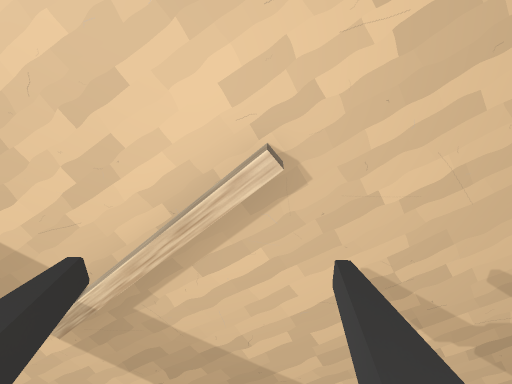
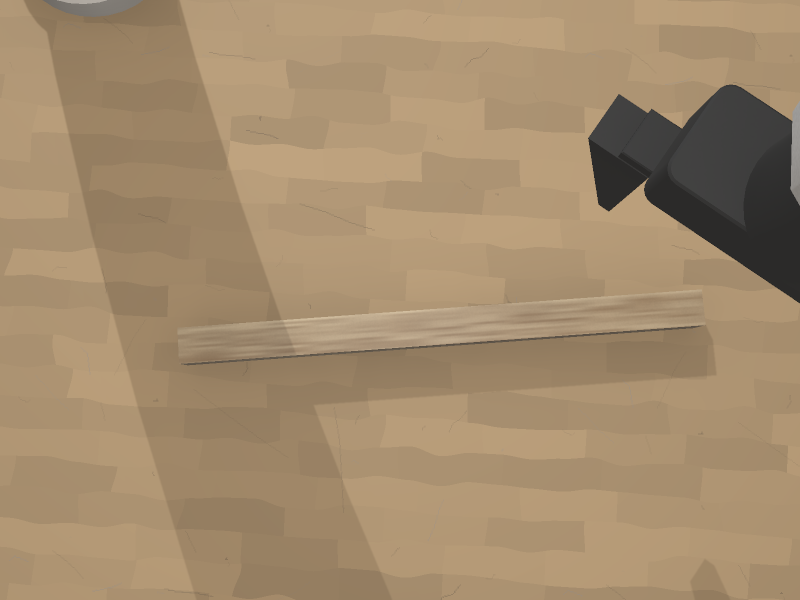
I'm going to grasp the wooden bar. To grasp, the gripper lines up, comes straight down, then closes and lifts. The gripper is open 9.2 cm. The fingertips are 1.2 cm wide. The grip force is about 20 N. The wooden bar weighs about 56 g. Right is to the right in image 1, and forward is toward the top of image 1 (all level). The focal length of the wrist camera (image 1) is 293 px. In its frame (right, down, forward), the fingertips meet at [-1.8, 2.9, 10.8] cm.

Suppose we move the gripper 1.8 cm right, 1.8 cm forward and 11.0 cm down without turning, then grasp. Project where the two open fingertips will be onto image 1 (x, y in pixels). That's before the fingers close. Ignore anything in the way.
[196, 146] and [330, 145]

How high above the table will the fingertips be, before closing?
1.2 cm

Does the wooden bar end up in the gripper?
No
